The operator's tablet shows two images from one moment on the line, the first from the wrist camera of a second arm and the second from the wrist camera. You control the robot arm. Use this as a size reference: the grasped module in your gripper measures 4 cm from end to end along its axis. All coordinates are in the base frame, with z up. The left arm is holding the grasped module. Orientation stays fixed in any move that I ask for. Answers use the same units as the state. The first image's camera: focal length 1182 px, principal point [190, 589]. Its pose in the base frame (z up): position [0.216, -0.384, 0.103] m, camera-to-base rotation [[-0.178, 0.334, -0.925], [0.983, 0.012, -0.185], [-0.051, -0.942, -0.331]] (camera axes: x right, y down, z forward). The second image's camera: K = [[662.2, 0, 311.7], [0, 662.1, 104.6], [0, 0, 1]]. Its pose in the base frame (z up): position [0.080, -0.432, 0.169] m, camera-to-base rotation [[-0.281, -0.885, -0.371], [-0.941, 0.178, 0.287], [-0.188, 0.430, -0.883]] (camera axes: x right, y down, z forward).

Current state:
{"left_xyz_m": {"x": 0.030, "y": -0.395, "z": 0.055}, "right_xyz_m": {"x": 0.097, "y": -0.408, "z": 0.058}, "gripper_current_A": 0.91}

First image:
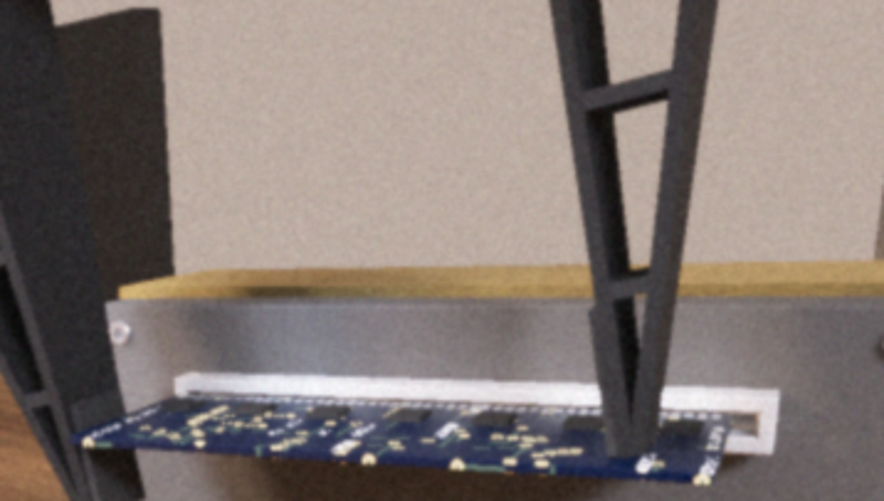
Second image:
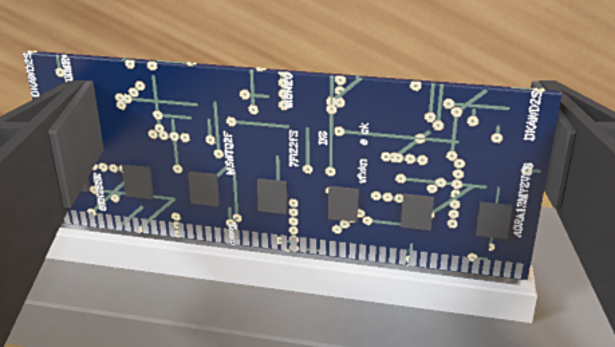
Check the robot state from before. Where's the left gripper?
{"x": 0.030, "y": -0.395, "z": 0.055}
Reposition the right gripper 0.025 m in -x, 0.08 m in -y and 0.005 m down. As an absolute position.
{"x": 0.072, "y": -0.488, "z": 0.053}
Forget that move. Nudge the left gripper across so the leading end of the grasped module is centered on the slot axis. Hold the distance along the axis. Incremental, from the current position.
{"x": 0.001, "y": 0.002, "z": -0.001}
